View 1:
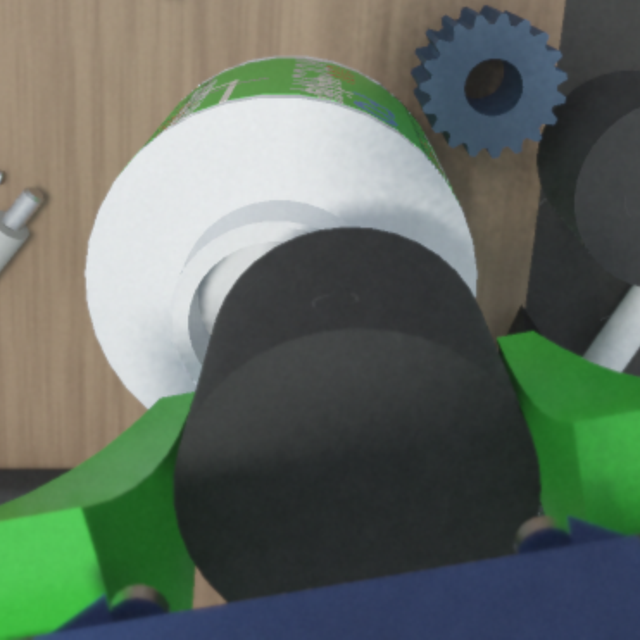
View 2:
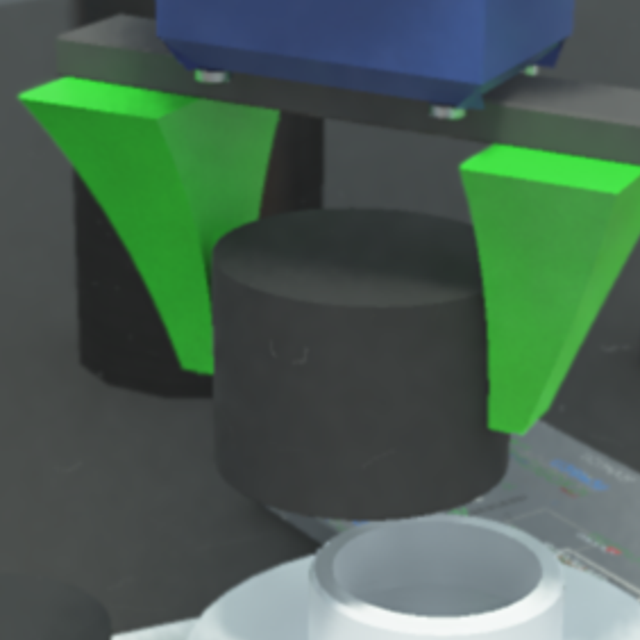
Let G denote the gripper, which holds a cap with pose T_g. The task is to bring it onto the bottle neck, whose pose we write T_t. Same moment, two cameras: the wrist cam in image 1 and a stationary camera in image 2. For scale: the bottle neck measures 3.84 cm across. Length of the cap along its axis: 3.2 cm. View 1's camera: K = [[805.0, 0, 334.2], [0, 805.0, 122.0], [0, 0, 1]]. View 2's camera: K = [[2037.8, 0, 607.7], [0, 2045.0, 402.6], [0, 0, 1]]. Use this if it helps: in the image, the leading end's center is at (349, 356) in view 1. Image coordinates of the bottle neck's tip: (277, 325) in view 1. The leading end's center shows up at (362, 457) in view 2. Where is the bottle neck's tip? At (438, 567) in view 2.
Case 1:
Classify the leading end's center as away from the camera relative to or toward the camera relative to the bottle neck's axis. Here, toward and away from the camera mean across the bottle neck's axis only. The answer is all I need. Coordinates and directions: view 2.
away

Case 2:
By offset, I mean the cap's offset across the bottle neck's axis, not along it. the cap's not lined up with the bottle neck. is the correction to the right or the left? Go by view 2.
to the right

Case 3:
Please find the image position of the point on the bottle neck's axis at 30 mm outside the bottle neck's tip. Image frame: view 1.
(265, 428)

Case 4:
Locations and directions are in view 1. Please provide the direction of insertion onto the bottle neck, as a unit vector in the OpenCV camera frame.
[-0.01, -0.24, 0.97]

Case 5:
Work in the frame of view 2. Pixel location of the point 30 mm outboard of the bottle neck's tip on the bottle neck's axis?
(445, 382)

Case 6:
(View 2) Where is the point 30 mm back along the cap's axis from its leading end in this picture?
(366, 266)

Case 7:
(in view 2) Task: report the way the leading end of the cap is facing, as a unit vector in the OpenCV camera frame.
[-0.07, 0.92, 0.38]

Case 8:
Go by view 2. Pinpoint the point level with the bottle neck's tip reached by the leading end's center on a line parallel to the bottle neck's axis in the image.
(360, 552)

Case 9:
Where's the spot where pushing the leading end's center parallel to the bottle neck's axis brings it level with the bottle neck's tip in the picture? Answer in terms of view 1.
(346, 310)

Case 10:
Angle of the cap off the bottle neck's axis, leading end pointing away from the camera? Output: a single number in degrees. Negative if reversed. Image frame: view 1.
0

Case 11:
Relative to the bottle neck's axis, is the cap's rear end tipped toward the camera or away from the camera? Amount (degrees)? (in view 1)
0°

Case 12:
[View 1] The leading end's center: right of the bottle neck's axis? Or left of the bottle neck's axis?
right
